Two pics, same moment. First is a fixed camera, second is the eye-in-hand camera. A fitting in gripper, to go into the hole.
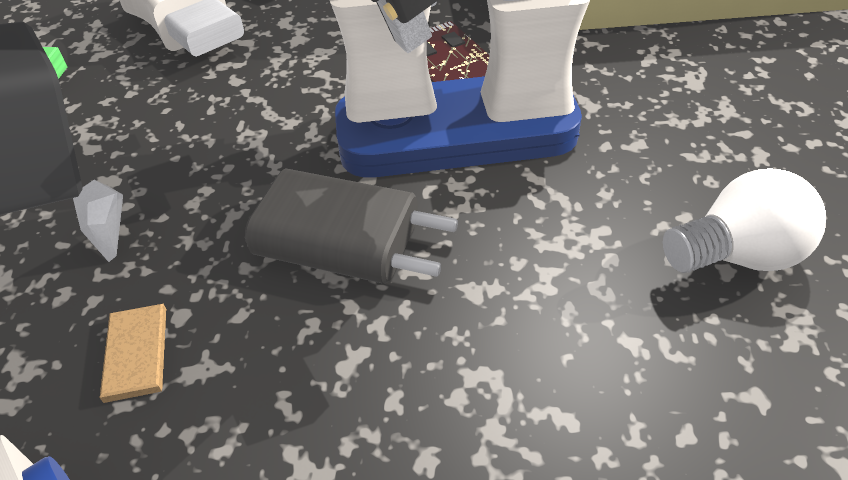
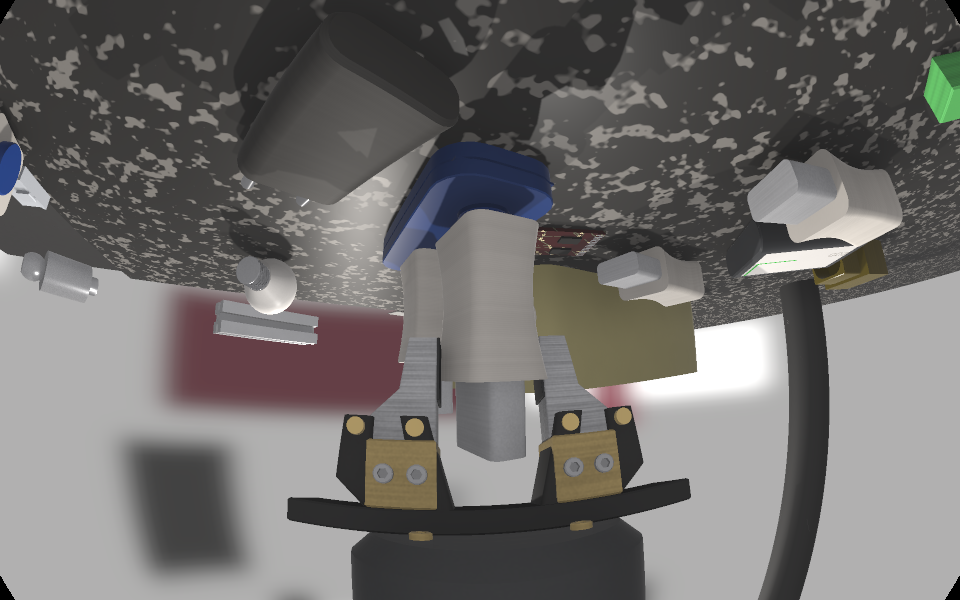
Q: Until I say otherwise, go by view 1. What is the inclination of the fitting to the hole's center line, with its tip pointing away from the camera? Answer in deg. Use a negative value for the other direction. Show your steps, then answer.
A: If it were straight, the fitting would be seen about 53° from end-on
It's seen about 53° from end-on
Its rear end leans 53 - 53 = 0°
Answer: 0

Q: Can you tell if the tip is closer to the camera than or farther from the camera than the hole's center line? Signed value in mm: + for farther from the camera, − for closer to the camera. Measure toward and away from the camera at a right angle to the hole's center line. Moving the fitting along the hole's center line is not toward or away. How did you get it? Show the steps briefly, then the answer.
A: View 1: tip at [391, 112], hole at [391, 114]
View 2: tip at [483, 218], hole at [483, 215]
Let g be the gap along the axis, d the offset away from view 1's camera, and s the offset to the right in view 1
s ≈ 0.0 mm
In view 1 it looks 0.9 mm out along the axis: 0.8 g + 0.61 d = 0.9
In view 2 it looks 0.0 mm across the axis (right is positive): 0.86 d - 0.5 s = 0.0
Solving: g = 1.1 mm, d = 0.0 mm
Answer: 0.0
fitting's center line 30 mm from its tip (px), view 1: [384, 39]
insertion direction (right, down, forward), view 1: [0.04, 0.67, 0.74]
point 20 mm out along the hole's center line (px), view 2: [484, 275]
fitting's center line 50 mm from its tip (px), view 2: [487, 382]
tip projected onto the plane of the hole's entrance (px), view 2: [483, 215]
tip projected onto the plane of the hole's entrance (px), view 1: [391, 114]
